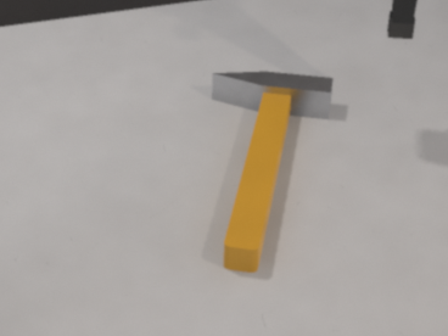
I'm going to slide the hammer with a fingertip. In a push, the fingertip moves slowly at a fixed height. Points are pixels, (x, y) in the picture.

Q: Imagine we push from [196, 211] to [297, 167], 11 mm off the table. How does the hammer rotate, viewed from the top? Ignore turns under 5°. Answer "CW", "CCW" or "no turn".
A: CCW
